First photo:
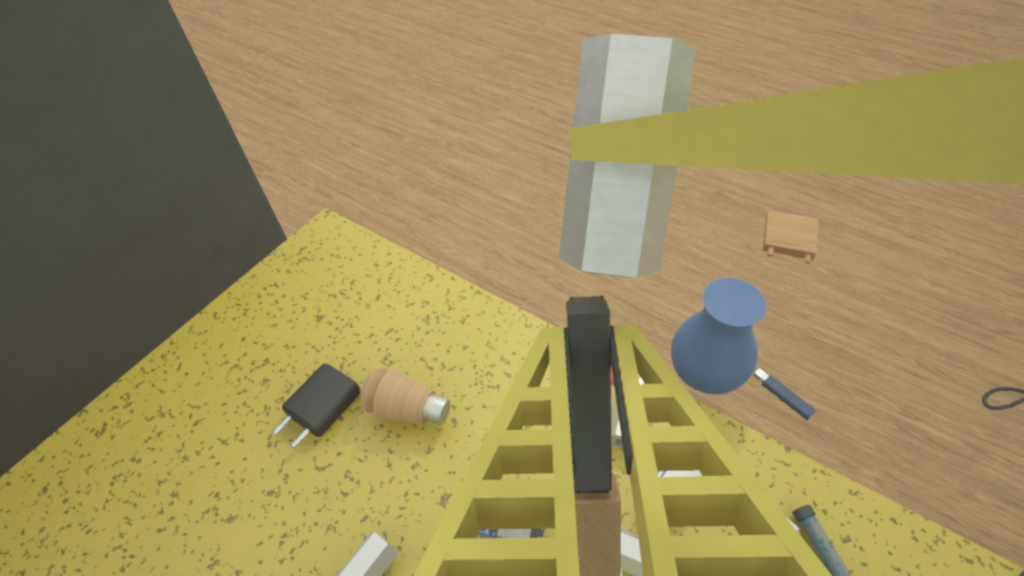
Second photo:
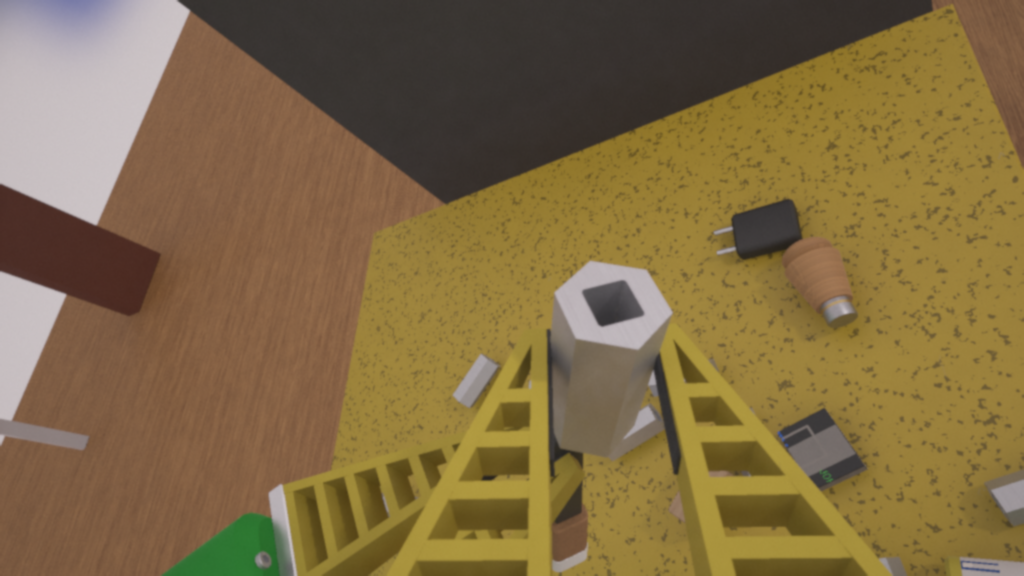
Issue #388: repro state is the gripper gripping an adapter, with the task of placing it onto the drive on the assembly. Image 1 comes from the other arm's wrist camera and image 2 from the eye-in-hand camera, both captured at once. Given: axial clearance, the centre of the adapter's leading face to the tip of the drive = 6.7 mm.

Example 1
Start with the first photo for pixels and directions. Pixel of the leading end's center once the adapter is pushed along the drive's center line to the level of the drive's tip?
(609, 292)

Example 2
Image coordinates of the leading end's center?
(608, 265)

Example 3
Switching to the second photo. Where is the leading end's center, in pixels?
(588, 417)

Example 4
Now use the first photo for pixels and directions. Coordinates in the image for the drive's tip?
(587, 300)

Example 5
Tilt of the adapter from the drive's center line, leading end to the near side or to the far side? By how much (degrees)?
Near side, 1°

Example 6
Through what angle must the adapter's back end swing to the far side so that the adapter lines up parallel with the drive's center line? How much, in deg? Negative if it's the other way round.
-1

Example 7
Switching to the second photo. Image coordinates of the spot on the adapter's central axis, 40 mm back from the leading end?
(607, 326)

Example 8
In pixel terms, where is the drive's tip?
(561, 423)

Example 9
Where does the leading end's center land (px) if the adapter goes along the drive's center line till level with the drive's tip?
(588, 431)

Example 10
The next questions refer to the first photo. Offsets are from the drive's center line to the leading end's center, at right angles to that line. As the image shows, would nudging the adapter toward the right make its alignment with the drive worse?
Yes

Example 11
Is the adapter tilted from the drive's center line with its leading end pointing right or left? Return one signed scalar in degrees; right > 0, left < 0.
-8

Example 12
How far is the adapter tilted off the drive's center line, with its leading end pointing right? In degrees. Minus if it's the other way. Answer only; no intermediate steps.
-8

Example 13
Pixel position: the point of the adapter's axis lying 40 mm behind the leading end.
(633, 83)

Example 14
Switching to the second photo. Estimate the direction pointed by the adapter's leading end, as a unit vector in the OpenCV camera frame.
[0.00, 0.64, 0.77]

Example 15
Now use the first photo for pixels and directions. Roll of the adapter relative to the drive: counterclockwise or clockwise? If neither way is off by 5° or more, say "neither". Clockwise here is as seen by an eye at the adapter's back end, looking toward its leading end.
Clockwise

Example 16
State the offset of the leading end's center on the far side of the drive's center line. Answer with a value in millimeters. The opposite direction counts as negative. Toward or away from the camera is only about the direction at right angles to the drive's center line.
+5.7

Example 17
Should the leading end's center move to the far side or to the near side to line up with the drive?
Near side

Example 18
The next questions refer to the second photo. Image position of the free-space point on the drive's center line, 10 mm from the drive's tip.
(561, 401)

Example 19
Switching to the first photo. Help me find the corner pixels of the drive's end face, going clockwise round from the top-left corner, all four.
(569, 296), (603, 294), (606, 305), (570, 306)

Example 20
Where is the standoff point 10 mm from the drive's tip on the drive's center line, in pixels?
(586, 257)

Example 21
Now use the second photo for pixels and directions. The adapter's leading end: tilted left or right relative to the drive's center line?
Left

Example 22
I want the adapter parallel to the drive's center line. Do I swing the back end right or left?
Left
